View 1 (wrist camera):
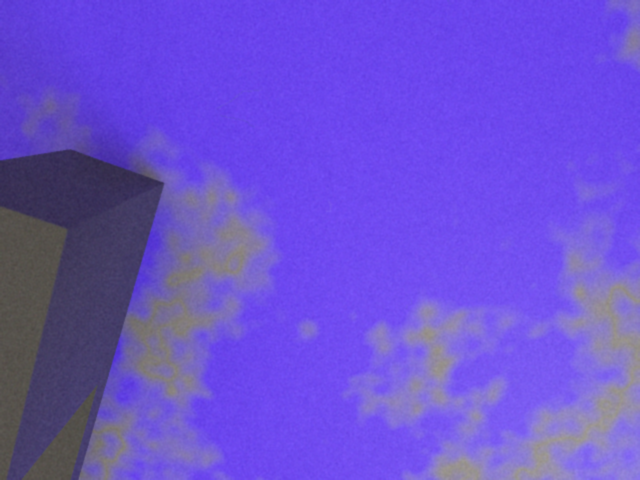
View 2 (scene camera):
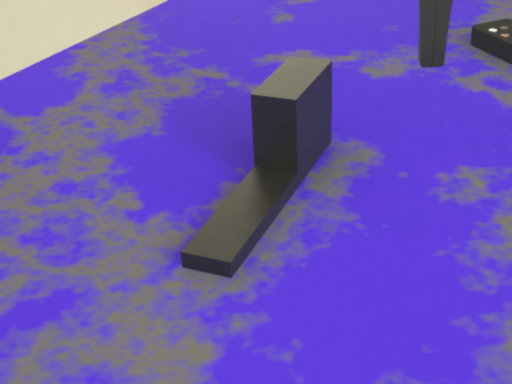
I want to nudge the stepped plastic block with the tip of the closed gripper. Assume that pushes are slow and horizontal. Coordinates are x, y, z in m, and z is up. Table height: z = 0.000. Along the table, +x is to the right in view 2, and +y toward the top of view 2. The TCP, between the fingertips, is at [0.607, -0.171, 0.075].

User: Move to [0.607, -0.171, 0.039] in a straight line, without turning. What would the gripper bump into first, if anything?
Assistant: Nothing
